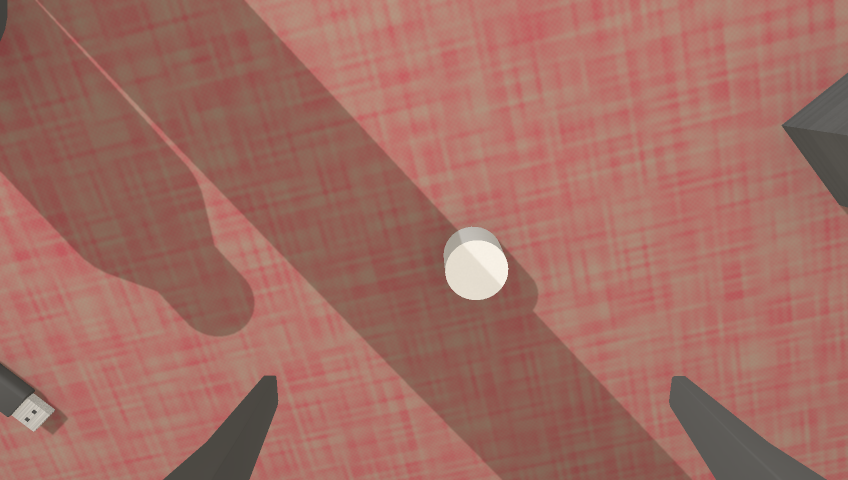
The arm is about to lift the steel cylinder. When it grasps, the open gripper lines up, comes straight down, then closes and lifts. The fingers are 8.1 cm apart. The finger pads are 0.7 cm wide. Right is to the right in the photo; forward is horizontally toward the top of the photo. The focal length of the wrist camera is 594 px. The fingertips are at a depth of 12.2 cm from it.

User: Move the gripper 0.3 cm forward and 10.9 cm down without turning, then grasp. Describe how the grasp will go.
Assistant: A finger catches its edge, and pushes it aside.

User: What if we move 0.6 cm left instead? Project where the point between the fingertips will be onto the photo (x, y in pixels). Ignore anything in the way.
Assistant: (443, 389)

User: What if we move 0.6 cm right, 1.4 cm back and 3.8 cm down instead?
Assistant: (484, 364)
